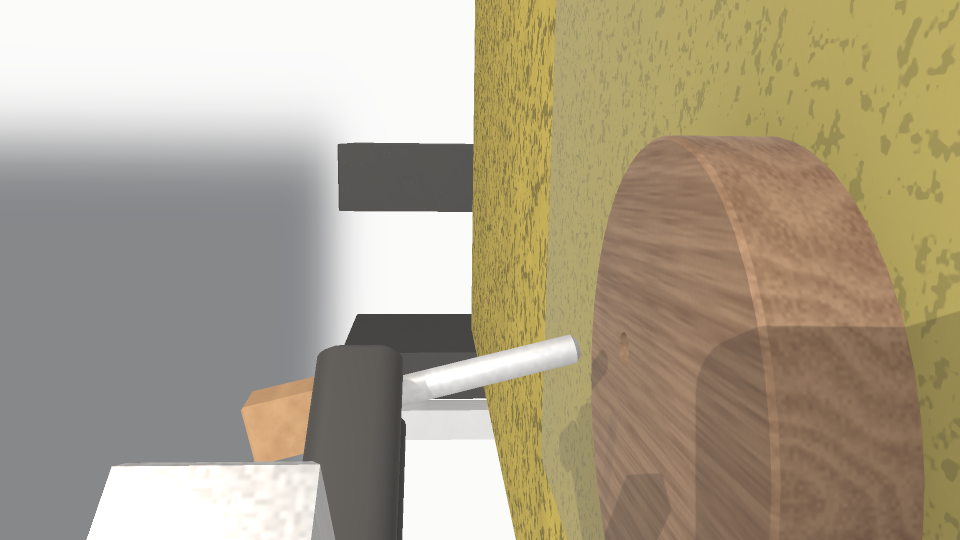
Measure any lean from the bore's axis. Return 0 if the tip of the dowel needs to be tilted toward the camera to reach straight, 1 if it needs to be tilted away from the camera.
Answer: 0
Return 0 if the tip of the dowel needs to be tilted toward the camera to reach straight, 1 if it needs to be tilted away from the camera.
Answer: 0
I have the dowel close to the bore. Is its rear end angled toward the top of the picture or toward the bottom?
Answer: Bottom
